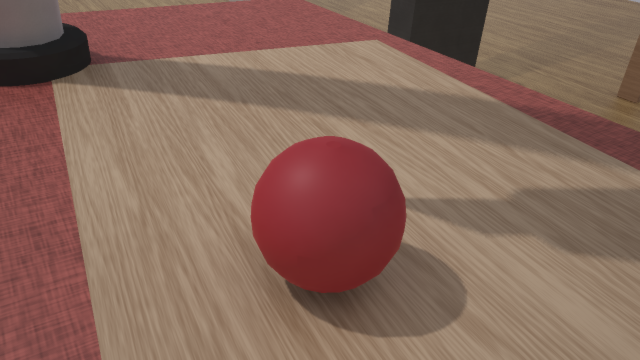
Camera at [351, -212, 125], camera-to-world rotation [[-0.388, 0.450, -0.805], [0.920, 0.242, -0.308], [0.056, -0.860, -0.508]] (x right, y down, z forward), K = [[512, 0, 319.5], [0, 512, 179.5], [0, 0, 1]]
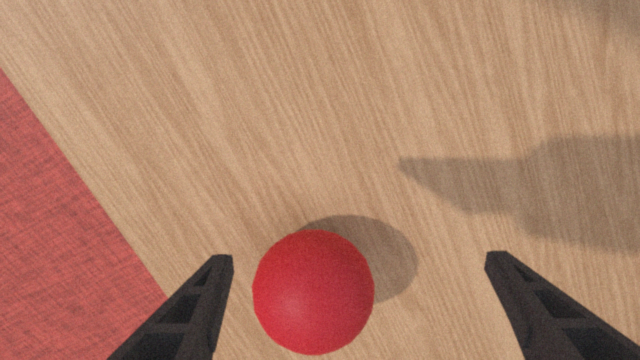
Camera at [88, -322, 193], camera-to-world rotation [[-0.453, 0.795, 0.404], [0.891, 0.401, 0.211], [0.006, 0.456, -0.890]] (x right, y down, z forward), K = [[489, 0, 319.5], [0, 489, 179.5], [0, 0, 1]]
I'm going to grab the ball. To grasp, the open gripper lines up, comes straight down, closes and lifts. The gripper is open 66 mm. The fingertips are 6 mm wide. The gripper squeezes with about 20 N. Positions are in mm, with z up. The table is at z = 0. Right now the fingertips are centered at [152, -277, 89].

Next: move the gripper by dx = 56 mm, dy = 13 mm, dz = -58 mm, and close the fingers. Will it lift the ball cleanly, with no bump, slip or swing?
Yes.

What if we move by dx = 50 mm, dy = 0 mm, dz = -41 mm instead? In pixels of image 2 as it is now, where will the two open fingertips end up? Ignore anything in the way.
[199, 292] and [374, 290]
